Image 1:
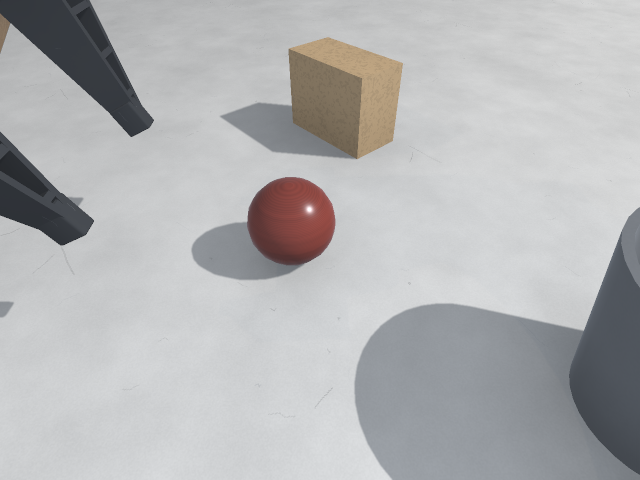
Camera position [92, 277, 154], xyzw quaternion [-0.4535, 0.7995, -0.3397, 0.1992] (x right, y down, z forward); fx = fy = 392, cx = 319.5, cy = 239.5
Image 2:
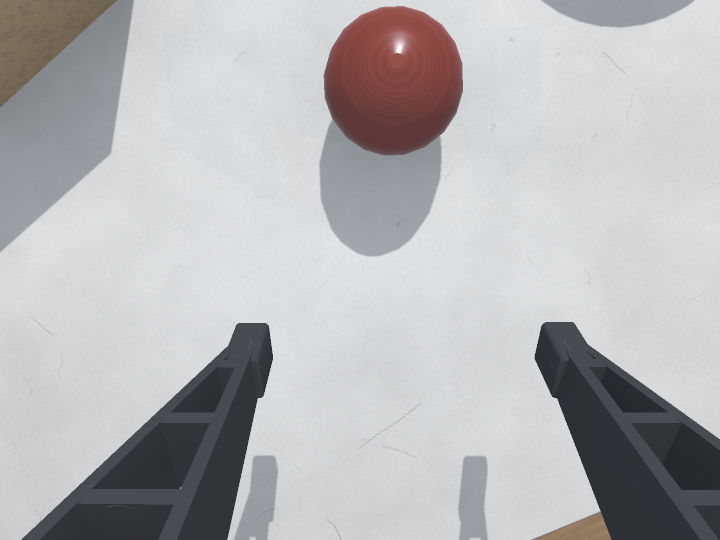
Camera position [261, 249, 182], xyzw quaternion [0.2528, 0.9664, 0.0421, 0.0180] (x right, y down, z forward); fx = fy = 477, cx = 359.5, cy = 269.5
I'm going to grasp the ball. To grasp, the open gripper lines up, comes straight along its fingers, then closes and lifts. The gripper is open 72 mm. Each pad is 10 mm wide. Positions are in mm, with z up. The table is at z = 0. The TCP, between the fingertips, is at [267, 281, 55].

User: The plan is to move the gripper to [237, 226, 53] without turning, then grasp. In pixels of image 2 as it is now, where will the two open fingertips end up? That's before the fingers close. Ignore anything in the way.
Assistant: [267, 107] and [539, 105]

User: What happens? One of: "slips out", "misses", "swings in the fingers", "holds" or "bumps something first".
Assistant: misses
